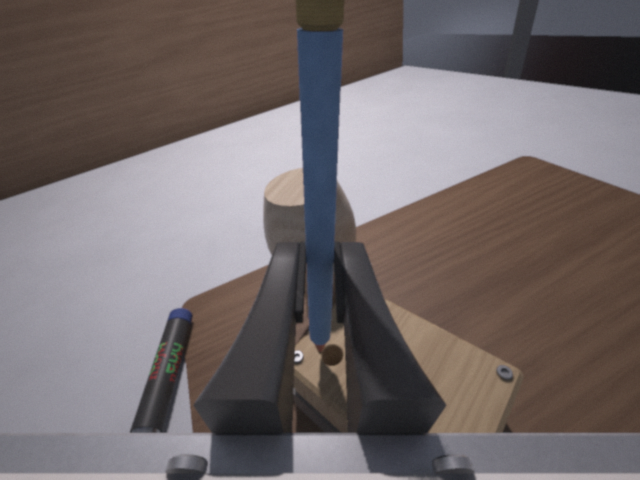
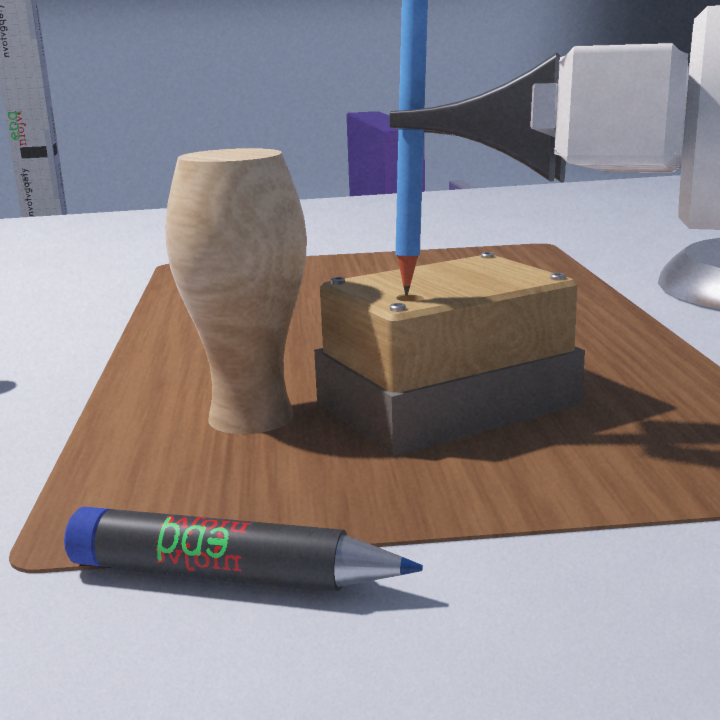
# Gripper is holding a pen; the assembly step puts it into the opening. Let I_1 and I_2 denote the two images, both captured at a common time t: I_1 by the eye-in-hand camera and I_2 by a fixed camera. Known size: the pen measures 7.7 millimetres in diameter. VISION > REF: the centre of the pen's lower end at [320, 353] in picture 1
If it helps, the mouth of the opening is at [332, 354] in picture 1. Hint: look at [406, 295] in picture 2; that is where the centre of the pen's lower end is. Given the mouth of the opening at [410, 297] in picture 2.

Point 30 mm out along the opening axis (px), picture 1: [319, 308]
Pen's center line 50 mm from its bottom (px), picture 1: [320, 262]
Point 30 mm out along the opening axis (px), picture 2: [408, 202]
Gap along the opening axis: 1.9 mm
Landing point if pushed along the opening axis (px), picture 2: [406, 301]
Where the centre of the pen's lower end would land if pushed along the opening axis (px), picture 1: [320, 355]
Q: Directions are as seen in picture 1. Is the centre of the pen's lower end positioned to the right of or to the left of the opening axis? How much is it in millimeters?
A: Left, 4.4 mm
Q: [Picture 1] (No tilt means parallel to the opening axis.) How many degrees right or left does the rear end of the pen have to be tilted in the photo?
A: 9° left.
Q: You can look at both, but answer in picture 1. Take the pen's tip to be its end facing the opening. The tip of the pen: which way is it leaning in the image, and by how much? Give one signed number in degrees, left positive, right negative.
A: 9°
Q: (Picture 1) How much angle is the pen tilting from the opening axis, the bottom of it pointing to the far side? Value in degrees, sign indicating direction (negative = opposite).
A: 2
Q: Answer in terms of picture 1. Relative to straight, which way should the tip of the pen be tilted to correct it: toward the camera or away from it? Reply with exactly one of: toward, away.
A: toward
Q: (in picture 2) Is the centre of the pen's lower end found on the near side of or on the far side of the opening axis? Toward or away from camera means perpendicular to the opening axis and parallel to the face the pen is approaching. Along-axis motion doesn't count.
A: Near side
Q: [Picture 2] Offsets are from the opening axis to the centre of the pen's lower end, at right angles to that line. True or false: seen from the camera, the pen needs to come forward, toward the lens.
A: False
